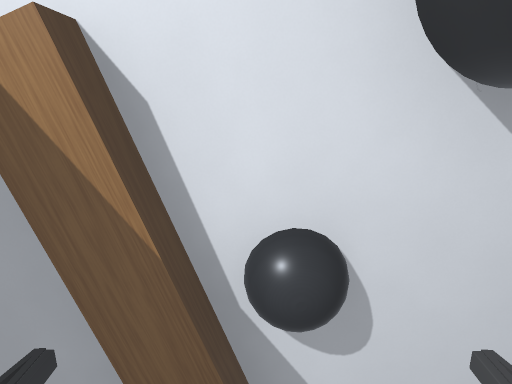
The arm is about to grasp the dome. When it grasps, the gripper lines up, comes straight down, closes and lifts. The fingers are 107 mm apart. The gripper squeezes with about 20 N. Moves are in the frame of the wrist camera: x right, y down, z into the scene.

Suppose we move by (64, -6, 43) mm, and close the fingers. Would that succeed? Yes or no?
No

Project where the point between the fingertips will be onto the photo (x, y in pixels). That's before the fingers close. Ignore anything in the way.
(428, 289)

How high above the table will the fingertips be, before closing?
13 mm

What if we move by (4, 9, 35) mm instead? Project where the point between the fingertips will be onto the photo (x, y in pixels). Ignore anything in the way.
(271, 336)

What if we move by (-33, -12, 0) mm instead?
(136, 311)

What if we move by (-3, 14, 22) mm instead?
(251, 369)
